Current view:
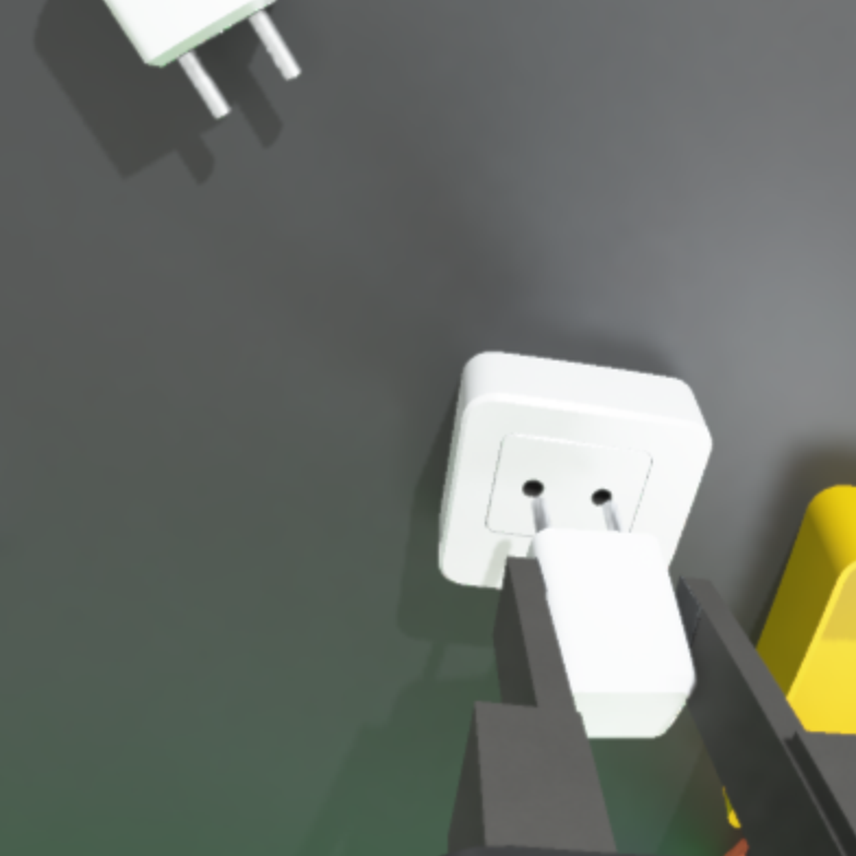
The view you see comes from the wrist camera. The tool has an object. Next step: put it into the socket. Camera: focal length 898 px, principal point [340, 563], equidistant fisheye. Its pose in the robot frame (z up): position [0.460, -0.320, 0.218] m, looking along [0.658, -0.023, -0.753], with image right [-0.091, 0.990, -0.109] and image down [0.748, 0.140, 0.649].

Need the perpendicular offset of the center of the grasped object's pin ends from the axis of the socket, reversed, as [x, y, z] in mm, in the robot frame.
[4.7, 0.4, 0.0]

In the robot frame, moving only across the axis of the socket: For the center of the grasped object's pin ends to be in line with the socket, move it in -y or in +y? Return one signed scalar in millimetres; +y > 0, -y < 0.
0

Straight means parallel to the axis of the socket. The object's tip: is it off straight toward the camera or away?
Toward, by 9.7°.

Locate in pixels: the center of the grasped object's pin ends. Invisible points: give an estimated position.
[574, 503]

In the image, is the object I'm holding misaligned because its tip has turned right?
No

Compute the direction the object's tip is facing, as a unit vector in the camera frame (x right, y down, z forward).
[0.01, -0.76, 0.65]

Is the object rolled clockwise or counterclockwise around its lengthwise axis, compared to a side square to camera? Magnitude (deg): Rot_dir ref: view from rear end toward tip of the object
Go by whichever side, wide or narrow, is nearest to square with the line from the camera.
22.9° clockwise

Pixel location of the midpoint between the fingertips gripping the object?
[601, 605]

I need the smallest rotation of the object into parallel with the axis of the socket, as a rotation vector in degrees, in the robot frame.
[6, -8, 0]

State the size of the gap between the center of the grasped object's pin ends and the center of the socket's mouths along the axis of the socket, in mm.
11

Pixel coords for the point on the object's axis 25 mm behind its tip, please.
[591, 579]

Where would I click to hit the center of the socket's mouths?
[567, 493]

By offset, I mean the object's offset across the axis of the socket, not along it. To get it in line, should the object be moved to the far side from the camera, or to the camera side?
To the far side from the camera, 5 mm.

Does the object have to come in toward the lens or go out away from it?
out
